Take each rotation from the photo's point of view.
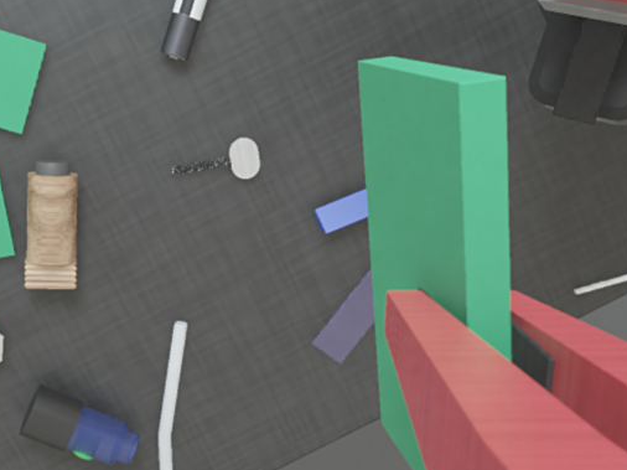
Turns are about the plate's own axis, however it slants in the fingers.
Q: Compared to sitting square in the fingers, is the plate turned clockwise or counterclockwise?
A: counterclockwise

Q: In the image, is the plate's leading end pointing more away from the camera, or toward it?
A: away
